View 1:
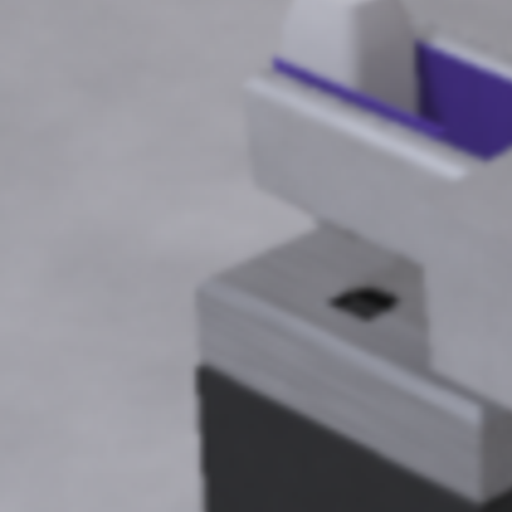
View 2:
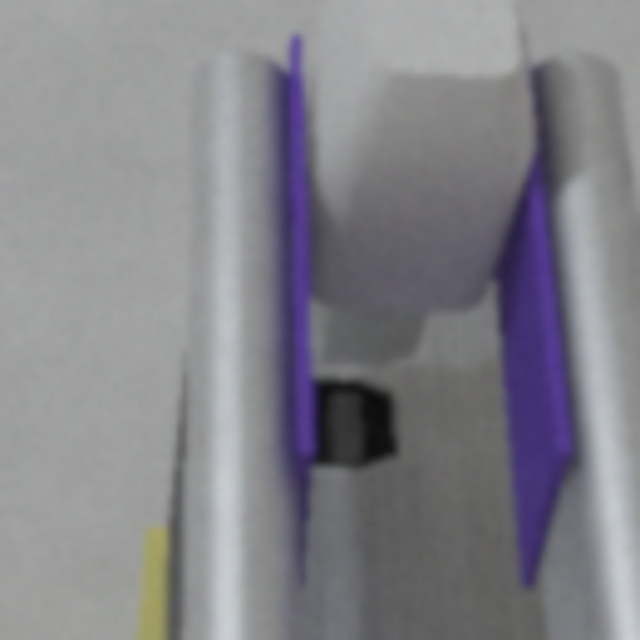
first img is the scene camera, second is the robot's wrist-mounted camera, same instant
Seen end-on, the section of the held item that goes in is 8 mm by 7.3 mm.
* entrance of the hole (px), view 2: (348, 423)
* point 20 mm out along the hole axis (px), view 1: (361, 171)
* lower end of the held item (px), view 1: (353, 224)
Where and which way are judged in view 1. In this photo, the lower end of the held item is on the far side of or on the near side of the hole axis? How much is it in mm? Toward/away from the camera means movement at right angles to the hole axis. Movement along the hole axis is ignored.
1.6 mm to the far side
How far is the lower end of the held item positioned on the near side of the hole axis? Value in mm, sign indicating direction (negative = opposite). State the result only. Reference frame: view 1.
-1.6
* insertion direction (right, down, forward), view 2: [-0.08, 0.58, 0.81]
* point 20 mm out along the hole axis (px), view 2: (382, 279)
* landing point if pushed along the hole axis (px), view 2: (348, 400)
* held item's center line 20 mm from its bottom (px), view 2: (406, 160)
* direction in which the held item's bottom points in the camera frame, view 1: [0.00, 0.90, 0.43]
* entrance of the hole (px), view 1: (366, 302)
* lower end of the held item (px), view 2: (366, 322)
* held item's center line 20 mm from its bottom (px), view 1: (349, 90)
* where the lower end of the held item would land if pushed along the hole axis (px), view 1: (356, 297)
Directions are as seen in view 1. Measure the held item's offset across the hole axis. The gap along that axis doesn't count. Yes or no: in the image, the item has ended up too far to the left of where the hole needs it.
Yes
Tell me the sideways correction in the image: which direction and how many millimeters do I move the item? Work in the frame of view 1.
Right, 1.3 mm
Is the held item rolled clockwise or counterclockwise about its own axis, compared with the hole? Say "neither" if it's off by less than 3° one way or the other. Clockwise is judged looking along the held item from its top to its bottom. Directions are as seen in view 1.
neither
